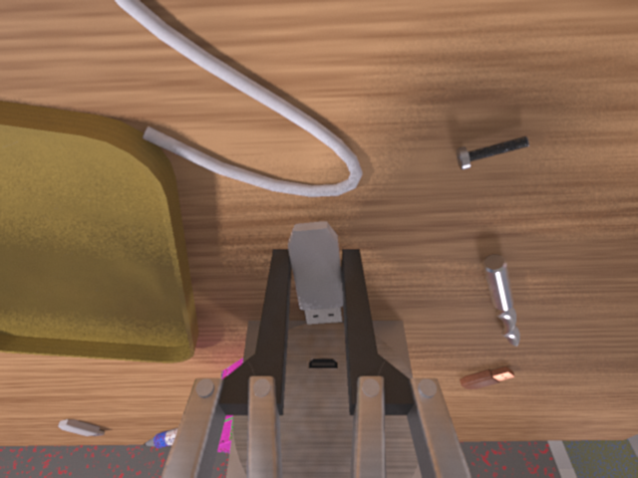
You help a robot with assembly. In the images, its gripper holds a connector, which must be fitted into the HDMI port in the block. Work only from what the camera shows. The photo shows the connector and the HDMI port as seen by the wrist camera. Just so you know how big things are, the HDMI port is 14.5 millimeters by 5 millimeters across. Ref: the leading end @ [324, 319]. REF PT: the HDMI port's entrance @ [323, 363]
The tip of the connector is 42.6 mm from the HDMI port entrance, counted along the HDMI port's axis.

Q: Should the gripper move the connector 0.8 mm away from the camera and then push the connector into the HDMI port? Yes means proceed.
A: No. That move goes the wrong way. Swing the connector's rear end 8° right and 16° towards the camera, pivoting on its leading end. Shift the connector 0.8 mm towards the camera. Then guide it straight in.
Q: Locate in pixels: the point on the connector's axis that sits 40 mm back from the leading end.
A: [312, 236]
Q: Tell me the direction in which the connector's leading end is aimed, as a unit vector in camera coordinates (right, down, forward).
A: [0.12, 0.85, 0.51]
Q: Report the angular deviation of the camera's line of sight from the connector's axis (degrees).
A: 46°
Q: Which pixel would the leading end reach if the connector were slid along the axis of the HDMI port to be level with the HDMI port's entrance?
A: [323, 362]
